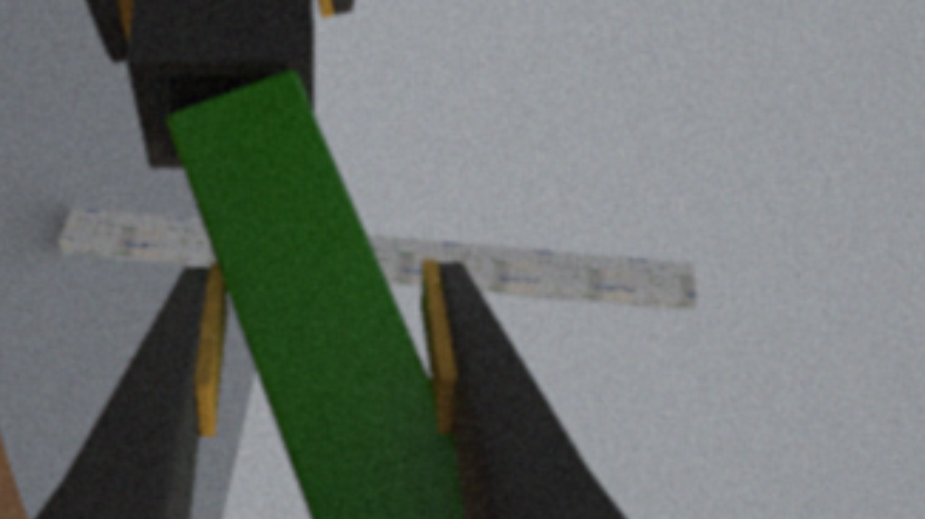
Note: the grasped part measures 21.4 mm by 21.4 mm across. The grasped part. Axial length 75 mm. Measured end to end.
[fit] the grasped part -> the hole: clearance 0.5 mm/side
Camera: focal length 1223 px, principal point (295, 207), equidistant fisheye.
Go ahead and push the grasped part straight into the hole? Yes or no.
No. Tilt the grasped part's rear end 20° to the left, pivoting on its tip. Roll it 7° clockwise, as seen from its rear end. Shift the grasped part 2.8 mm to the left and 3.6 mm further from the camera. Then slide it straight in.
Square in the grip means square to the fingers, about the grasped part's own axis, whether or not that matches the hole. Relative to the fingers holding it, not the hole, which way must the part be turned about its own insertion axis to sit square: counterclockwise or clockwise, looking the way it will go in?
Clockwise
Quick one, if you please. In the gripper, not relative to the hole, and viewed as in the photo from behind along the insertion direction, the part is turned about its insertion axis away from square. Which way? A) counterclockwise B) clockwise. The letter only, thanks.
A
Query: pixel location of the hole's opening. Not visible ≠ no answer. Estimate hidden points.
(225, 117)
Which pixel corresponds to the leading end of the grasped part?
(241, 129)
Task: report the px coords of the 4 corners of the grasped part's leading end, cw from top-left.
(164, 117), (295, 68), (312, 140), (192, 185)
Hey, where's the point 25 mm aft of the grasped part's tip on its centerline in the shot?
(293, 258)
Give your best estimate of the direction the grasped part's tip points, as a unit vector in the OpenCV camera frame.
[-0.33, -0.81, 0.49]
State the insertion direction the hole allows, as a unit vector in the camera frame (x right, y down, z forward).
[0.01, -0.84, 0.54]
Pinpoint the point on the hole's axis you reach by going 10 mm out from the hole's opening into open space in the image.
(222, 167)
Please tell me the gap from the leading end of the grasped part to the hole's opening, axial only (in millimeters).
4.9
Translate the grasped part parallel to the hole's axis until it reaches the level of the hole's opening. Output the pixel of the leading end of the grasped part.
(243, 105)
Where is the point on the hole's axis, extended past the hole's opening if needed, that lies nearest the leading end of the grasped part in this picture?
(224, 141)
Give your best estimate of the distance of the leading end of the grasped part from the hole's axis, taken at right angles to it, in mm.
4.5
